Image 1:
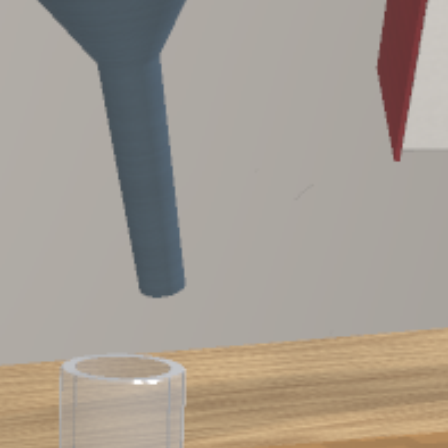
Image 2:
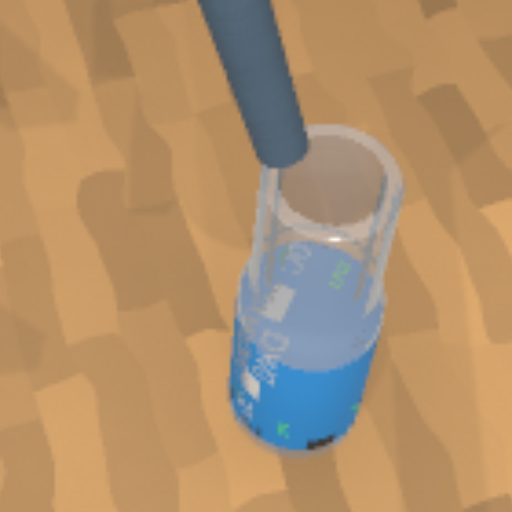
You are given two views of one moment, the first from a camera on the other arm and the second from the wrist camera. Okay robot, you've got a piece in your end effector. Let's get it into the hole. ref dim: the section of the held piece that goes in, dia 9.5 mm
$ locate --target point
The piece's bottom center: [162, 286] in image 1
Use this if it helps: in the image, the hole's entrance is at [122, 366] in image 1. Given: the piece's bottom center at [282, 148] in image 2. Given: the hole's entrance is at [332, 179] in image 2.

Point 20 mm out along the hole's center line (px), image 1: [125, 251]
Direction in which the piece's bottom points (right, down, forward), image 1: [0.13, 0.86, 0.50]
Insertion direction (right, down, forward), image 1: [-0.03, 0.98, 0.21]
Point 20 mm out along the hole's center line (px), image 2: [346, 97]
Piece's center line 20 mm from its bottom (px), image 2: [247, 41]
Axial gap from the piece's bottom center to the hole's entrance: 16 mm
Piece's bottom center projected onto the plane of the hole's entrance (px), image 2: [275, 210]
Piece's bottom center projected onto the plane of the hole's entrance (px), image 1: [159, 379]
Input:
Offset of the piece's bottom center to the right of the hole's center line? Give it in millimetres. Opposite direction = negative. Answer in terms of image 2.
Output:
-8
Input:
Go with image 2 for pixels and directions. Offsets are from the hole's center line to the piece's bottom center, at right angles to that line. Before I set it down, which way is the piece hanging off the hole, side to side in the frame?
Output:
Left
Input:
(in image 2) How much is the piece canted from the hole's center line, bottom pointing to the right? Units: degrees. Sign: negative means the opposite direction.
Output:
18
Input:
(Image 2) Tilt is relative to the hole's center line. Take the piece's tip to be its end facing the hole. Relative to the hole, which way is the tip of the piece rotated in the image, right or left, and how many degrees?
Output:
Right, 18 degrees
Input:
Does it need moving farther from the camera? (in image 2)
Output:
Yes.
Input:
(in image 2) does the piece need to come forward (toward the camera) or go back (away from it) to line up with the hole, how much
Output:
back, 7 mm
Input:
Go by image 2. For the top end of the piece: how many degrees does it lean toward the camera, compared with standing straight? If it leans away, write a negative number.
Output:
-8°
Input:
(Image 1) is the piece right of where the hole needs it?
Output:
yes
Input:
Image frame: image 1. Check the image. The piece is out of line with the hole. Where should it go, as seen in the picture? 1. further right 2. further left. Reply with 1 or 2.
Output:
2
